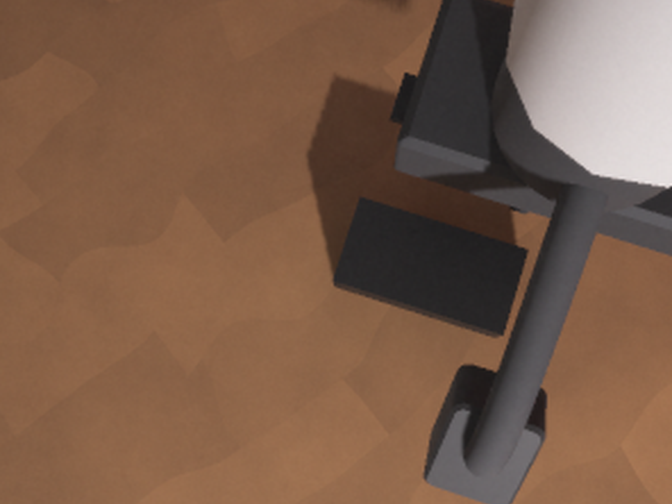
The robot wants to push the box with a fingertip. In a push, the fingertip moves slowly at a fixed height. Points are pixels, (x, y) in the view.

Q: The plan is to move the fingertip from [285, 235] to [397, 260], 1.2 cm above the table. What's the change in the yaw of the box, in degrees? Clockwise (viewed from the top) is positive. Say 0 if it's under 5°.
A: 0
